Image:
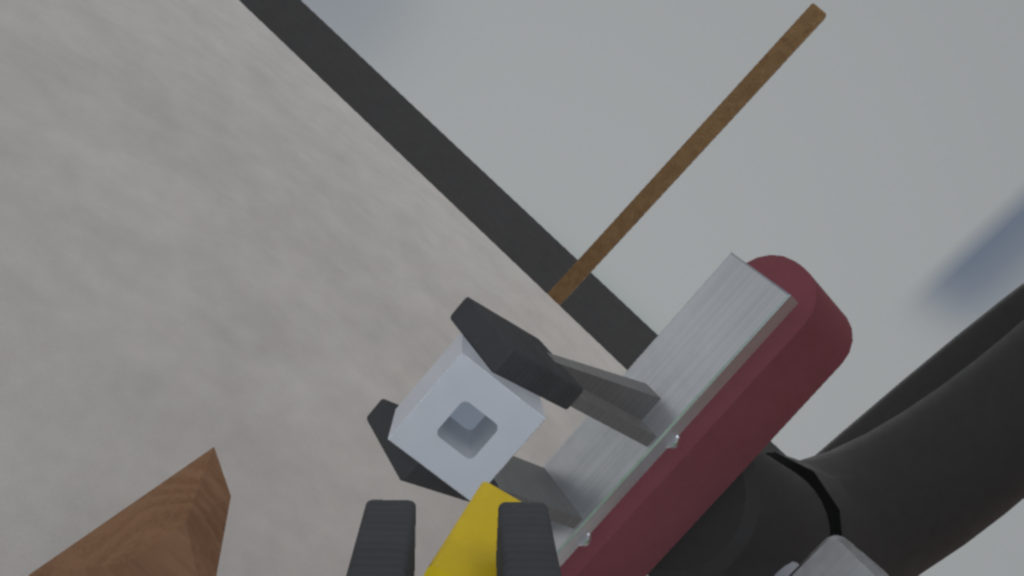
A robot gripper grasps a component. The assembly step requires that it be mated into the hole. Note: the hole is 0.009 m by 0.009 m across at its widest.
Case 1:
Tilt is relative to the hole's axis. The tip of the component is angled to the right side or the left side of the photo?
It is angled to the right side.

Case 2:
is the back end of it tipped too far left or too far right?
left

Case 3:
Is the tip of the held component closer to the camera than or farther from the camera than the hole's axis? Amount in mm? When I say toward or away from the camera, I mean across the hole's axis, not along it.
Farther, 2.2 mm

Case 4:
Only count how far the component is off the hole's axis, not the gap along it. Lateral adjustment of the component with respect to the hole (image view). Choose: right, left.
Left

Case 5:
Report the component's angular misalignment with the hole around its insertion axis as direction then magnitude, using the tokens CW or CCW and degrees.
CCW 12

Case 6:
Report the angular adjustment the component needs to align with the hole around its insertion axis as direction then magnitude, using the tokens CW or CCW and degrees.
CW 12

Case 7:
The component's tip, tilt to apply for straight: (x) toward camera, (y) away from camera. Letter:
x

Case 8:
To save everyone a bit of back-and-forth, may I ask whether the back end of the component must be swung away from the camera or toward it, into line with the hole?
Away
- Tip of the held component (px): x=493, y=514
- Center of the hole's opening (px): x=467, y=430
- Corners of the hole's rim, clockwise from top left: x=464, y=398, x=500, y=427, x=470, y=461, x=434, y=433
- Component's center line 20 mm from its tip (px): x=468, y=562
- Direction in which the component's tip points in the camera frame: [0.14, -0.04, 0.99]
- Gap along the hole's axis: 29.9 mm
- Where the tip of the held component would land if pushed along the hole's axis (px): x=488, y=440
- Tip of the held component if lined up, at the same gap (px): x=467, y=501
